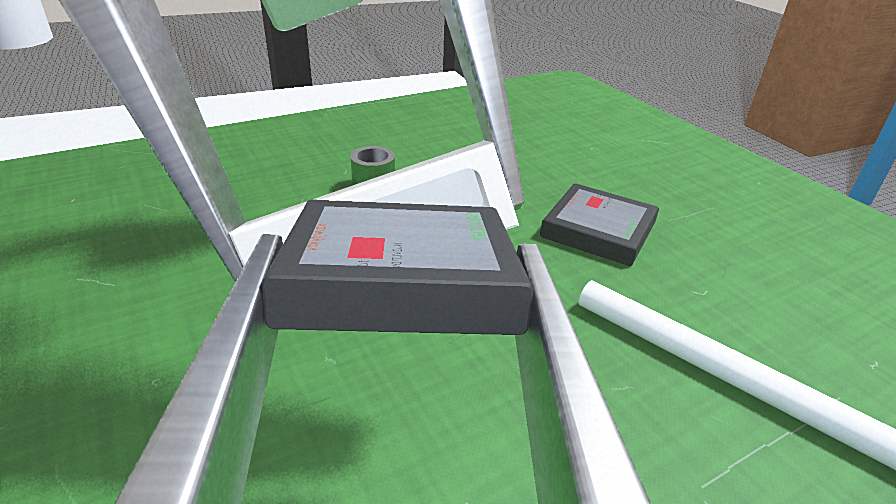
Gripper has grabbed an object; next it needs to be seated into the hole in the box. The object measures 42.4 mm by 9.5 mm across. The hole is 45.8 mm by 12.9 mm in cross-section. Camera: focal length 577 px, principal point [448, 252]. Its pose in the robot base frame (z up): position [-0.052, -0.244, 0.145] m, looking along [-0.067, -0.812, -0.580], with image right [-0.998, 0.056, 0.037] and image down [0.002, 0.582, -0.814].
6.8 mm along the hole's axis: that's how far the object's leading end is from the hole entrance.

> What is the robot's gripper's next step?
Swing the object's back end 9 degrees toward the top of the picture, pivoting on its leading end. Twist it 21 degrees anticlockwise, as seen from its back end. Move the object 2 mm to the left. Then push it straight in.
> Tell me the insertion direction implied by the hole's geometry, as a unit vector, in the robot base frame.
[0.01, -0.92, -0.39]
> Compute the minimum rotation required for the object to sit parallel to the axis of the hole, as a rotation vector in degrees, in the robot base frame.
[9, 0, 1]
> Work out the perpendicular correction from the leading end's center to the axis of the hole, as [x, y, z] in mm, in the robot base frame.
[2.2, 0.4, -0.9]
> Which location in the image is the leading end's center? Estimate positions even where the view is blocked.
[402, 223]
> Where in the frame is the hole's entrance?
[393, 222]
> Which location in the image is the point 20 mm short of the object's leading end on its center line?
[401, 257]
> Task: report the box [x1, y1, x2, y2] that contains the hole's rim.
[295, 169, 489, 274]
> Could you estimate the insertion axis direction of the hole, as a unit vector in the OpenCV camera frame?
[-0.08, -0.22, 0.97]
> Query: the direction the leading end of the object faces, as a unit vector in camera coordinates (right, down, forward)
[-0.06, -0.37, 0.93]
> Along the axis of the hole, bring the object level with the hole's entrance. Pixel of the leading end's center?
[402, 218]
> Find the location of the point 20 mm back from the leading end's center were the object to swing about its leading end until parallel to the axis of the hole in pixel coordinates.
[402, 240]
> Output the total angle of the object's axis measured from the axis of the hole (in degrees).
9
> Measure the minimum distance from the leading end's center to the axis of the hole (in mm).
2
